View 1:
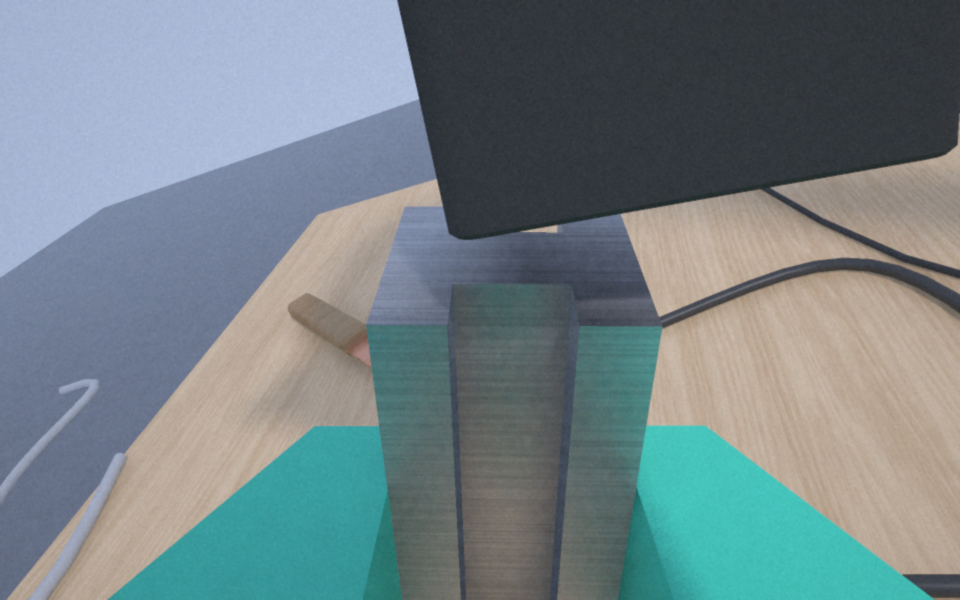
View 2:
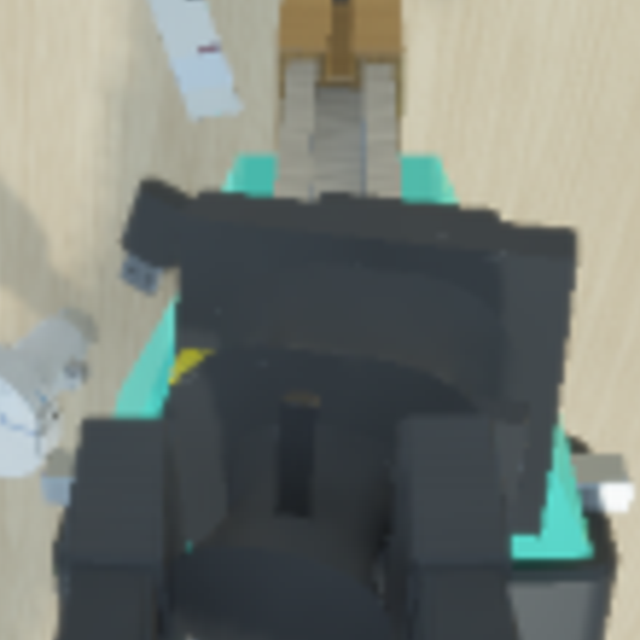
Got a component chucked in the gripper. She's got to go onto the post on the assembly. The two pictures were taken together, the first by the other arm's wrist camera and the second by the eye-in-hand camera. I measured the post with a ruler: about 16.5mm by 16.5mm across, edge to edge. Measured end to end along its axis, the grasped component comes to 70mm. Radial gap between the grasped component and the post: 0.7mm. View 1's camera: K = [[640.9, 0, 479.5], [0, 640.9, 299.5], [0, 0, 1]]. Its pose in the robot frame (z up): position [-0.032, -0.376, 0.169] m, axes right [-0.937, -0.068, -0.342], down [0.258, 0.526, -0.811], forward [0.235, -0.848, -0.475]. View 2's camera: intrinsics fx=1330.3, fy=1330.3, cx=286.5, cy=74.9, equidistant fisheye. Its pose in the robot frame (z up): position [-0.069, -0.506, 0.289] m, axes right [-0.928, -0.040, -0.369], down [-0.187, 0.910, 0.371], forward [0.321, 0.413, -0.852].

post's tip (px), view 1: (511, 256)

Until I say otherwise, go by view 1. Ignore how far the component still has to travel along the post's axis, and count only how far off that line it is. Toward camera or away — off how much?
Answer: 1.5 mm away from the camera.

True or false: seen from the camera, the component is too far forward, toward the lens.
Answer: False
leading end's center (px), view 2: (402, 286)
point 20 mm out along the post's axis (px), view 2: (334, 351)

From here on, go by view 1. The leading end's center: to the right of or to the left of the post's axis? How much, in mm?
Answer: right, 8.3 mm
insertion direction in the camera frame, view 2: [0.04, -0.41, 0.91]
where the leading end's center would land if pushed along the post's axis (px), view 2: (401, 259)

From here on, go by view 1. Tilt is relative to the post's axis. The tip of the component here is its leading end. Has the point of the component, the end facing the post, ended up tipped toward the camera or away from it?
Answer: Toward the camera

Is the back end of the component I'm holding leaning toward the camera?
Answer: No.
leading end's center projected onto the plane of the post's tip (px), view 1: (637, 253)
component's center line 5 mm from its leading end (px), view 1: (640, 77)

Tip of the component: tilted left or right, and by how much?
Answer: Right by 12.1°

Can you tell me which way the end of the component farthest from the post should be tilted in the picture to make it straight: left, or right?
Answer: Right

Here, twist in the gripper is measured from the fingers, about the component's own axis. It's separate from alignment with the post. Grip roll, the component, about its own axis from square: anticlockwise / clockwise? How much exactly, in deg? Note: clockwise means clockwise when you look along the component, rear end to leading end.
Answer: clockwise, 2.3°
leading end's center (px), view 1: (649, 161)
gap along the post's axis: 6.4 mm
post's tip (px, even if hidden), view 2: (336, 260)

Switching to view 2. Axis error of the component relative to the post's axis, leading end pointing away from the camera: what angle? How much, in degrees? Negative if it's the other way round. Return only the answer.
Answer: 11.6

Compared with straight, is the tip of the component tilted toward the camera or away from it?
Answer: The tip is tilted 11.6° away from the camera.
